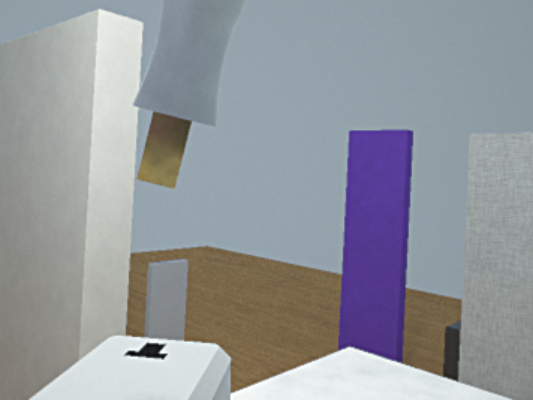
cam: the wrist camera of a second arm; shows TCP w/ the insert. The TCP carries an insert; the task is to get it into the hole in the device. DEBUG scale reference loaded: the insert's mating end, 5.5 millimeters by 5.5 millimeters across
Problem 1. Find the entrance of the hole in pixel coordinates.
[150, 350]
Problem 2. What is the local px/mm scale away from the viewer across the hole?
2.3
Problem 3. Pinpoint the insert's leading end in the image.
[157, 182]
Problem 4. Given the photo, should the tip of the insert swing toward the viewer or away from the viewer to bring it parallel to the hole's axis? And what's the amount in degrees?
Toward, 7 degrees
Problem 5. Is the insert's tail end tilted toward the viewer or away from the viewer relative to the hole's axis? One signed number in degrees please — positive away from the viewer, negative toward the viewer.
-7
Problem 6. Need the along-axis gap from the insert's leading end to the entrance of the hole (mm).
25.7 mm
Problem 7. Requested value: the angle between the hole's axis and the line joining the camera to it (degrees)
71 degrees
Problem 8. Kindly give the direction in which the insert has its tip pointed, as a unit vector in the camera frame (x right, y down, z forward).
[-0.25, 0.97, 0.09]
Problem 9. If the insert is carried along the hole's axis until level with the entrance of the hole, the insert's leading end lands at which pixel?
[156, 359]
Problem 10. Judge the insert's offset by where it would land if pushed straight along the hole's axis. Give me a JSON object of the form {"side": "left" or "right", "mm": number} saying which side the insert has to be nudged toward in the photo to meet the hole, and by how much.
{"side": "left", "mm": 1.0}
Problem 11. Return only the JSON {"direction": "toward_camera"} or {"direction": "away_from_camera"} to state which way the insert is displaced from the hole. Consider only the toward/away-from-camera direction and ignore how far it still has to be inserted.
{"direction": "toward_camera"}
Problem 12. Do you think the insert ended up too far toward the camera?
Yes
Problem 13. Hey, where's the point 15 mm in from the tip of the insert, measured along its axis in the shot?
[182, 81]
